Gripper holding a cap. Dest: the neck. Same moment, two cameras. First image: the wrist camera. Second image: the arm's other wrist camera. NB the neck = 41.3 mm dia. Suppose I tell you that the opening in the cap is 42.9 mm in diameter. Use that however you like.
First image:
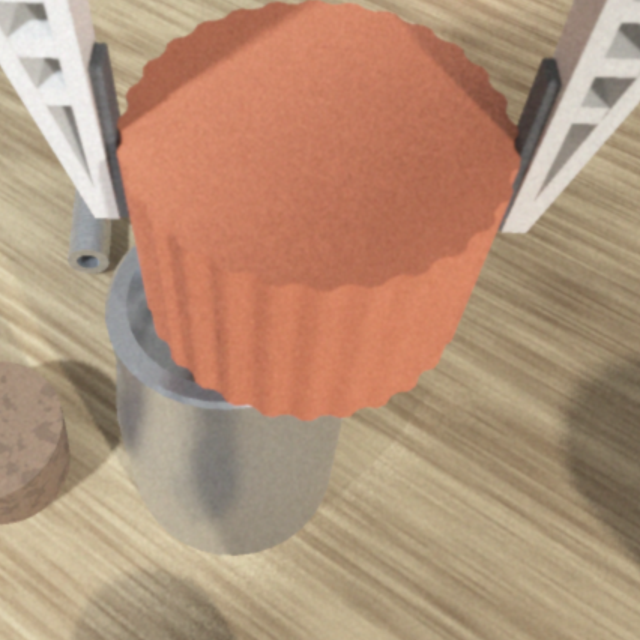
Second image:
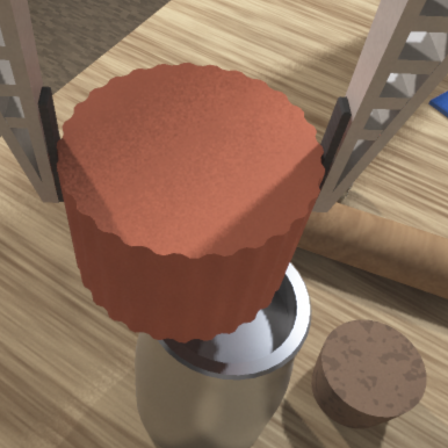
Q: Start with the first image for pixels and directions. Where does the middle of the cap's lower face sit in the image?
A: (303, 277)
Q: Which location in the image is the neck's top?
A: (225, 297)
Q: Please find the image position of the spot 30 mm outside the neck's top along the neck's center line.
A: (219, 177)
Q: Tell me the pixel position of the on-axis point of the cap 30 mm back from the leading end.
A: (317, 133)
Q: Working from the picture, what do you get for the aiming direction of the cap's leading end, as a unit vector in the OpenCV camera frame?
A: [-0.02, 0.54, 0.84]
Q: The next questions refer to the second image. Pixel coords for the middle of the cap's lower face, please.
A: (180, 247)
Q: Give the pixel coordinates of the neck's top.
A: (228, 298)
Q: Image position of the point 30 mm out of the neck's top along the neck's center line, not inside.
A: (248, 224)
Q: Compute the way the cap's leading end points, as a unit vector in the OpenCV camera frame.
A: [-0.02, 0.54, 0.84]
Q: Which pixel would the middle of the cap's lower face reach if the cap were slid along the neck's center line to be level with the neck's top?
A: (177, 278)
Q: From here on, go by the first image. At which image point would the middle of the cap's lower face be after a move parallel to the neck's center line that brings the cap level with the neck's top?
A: (299, 326)
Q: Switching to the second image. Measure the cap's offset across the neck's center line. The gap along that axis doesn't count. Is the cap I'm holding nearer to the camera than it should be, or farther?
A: It's farther than it should be.
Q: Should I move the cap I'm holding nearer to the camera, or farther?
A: I should move it nearer.
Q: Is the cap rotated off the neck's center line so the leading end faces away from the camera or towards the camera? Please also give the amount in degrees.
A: 0 degrees
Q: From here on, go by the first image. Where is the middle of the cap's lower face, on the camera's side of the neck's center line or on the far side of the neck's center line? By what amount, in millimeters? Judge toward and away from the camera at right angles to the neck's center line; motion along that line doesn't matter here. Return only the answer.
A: Camera's side, 5.4 mm
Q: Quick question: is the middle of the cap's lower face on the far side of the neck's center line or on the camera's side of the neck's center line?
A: Camera's side
